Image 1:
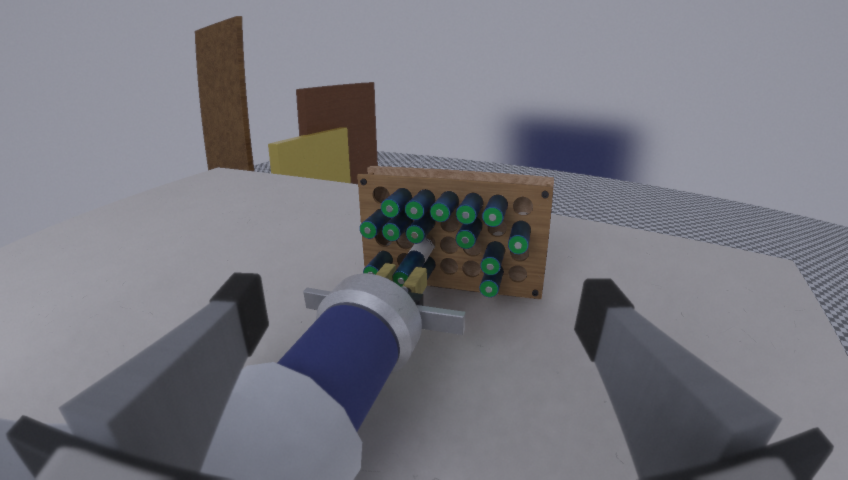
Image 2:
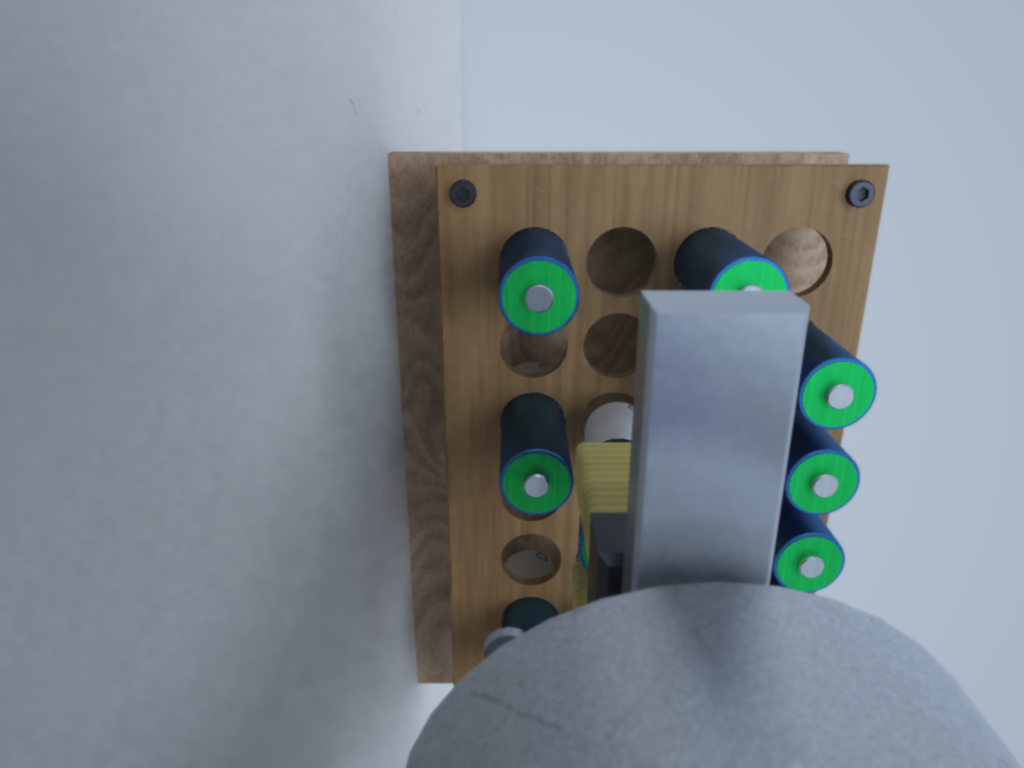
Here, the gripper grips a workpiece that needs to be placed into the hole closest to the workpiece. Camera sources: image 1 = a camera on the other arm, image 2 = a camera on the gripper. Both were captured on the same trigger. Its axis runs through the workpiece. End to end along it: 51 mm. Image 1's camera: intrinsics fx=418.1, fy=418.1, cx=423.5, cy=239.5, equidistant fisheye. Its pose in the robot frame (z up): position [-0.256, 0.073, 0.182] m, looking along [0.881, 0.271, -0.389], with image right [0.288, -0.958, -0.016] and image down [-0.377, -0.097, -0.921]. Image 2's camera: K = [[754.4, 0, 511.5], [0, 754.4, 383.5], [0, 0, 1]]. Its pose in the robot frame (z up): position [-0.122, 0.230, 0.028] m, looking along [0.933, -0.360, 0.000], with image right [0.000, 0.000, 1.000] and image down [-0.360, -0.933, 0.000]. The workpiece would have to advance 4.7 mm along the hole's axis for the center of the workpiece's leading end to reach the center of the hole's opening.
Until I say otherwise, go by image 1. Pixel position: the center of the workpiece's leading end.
(424, 245)

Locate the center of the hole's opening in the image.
(426, 243)

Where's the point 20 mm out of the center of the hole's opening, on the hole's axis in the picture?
(419, 253)

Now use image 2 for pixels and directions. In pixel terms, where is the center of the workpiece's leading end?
(617, 431)

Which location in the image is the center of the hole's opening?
(613, 422)

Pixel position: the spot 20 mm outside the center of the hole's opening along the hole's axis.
(625, 463)

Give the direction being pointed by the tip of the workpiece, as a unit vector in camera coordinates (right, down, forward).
[0.11, -0.32, 0.94]

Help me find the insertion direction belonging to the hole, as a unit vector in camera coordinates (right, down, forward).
[0.00, -0.36, 0.93]

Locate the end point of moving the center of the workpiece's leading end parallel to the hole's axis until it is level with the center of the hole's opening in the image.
(614, 423)

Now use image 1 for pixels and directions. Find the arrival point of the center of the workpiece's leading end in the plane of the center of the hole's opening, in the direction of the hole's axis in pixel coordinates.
(426, 242)

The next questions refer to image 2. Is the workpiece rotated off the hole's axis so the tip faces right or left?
right

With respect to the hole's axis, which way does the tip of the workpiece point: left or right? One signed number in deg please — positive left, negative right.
-5

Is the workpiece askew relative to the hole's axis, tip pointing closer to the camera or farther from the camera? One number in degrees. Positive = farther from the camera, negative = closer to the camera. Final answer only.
+4

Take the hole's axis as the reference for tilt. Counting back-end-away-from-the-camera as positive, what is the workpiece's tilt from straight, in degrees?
-4 degrees

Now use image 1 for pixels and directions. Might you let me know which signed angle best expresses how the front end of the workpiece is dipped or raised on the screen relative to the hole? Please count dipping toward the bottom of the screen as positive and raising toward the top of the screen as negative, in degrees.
-7°

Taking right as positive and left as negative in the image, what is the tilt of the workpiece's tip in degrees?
2°

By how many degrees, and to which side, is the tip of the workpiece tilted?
2° to the right
